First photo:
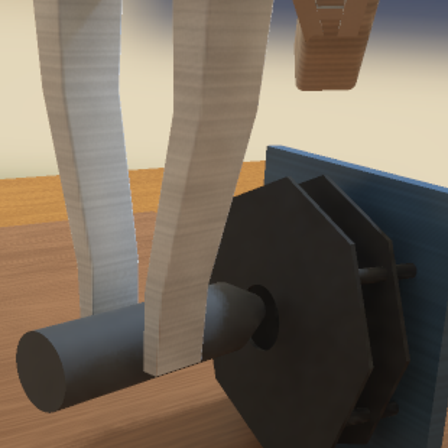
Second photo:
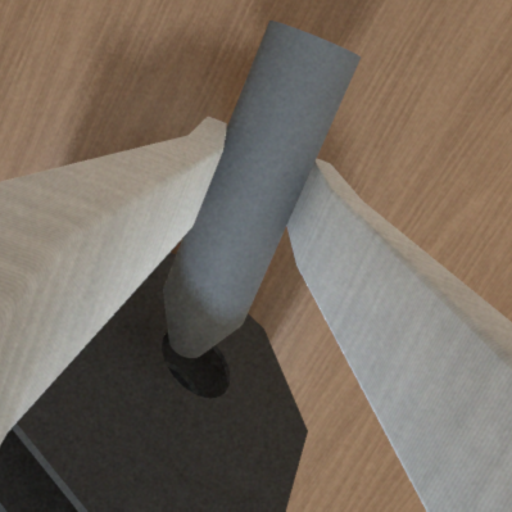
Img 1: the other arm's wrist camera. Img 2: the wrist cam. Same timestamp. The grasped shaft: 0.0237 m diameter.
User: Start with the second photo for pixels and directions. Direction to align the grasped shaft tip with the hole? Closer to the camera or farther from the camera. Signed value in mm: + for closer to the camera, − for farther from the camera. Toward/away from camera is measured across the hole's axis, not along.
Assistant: -9.1

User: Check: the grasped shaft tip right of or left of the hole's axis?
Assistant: Left

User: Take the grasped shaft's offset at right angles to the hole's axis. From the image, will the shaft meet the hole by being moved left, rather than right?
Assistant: No

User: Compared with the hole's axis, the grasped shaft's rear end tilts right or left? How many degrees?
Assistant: Left, 13°

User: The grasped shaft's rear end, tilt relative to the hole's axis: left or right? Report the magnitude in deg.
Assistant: Left, 13°
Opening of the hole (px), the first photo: (259, 317)
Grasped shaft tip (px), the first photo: (254, 308)
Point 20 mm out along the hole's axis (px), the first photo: (212, 324)
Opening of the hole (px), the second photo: (196, 359)
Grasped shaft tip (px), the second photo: (186, 343)
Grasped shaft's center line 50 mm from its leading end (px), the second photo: (254, 183)
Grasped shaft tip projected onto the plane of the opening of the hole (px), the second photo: (171, 363)
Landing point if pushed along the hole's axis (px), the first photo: (273, 305)

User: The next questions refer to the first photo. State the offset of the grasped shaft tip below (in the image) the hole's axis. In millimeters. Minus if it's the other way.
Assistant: -3.5

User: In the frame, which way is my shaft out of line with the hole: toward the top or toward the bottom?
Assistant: top

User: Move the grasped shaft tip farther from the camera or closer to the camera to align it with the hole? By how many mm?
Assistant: Farther, 9.7 mm

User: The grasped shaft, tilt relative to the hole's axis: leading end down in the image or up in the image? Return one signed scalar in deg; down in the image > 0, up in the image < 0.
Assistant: -6

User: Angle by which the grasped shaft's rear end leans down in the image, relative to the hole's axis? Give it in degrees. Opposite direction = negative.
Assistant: 6
